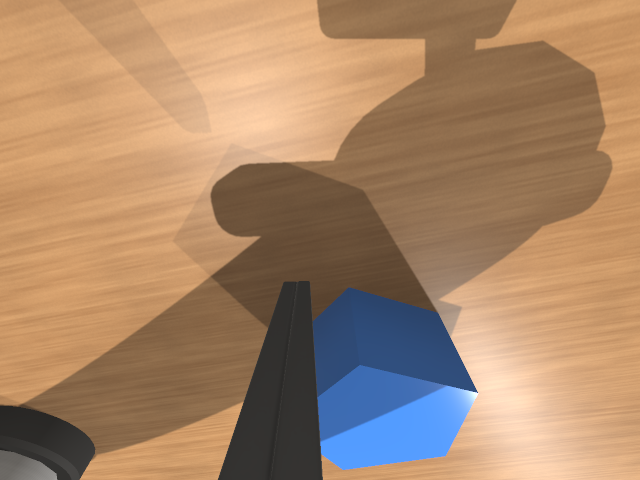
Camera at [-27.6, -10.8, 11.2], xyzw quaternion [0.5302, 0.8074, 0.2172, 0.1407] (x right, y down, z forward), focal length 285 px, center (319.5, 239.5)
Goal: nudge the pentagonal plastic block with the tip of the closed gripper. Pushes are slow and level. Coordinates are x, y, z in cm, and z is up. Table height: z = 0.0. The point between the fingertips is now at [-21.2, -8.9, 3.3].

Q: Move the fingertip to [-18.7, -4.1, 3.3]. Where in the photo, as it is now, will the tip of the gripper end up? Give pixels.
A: [381, 367]

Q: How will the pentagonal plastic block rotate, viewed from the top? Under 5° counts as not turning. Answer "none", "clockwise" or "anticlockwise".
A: clockwise

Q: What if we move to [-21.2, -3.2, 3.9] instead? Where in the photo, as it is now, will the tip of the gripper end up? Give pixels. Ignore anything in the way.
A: [436, 347]

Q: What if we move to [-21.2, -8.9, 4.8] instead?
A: [294, 323]
